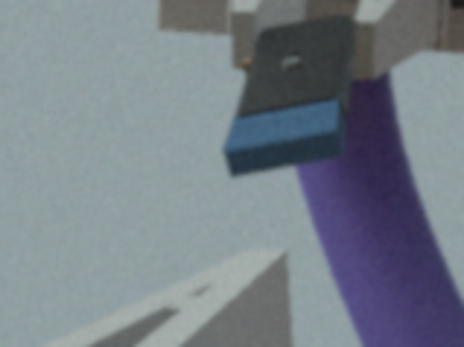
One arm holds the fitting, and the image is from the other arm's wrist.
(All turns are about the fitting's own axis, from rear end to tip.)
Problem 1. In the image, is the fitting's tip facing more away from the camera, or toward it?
toward

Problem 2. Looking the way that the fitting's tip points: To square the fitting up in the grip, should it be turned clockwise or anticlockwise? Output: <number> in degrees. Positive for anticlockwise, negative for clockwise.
14.7

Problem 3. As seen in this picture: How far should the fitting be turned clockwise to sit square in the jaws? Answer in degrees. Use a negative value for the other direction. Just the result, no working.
14.7
